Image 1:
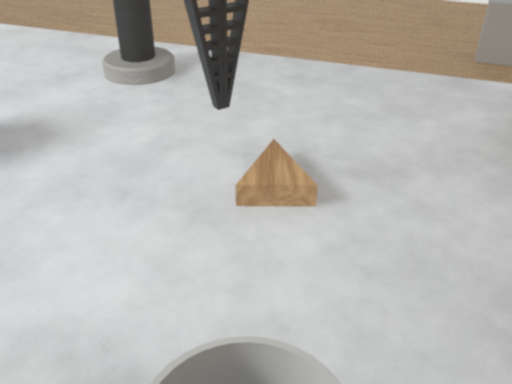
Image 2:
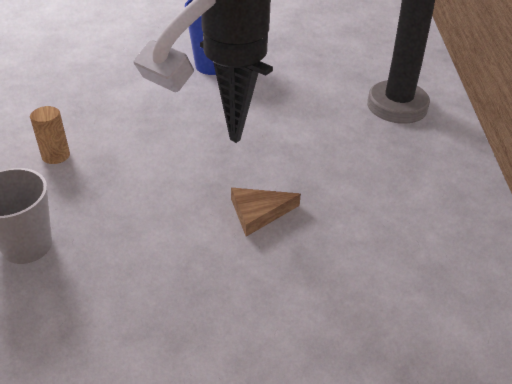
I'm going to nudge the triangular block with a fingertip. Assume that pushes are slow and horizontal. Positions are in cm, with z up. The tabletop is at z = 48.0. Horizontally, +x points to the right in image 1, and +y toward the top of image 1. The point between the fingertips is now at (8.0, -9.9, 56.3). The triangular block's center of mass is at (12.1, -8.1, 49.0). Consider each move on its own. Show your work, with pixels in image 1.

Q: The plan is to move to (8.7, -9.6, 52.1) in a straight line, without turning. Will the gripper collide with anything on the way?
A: Path of the gripper's tip: (221, 106) to (232, 155)
Height above the table: 8.3 cm to 4.1 cm
Nothing is in the way.
Answer: No

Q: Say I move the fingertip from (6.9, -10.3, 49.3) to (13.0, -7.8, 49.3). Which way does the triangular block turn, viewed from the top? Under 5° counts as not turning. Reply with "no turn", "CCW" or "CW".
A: Center of mass: (275, 178)
Path: (210, 190) to (285, 173)
The line of the push goes through the center of mass.
The fingertip meets that side 45° from head-on, so it slides along it, and the force ends up right of the center of mass.
That turns it counterclockwise.
Answer: CCW

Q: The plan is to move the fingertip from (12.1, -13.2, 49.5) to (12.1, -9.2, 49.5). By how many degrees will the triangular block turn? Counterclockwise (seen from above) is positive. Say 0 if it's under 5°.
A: Center of mass: (275, 178)
Path: (277, 209) to (275, 180)
The line of the push goes through the center of mass.
That leaves almost no lever to turn it.
Answer: 0

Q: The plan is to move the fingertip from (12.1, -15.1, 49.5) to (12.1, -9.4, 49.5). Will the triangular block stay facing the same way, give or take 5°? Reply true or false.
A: Center of mass: (275, 178)
Path: (278, 224) to (275, 182)
The line of the push goes through the center of mass.
That leaves almost no lever to turn it.
Answer: true
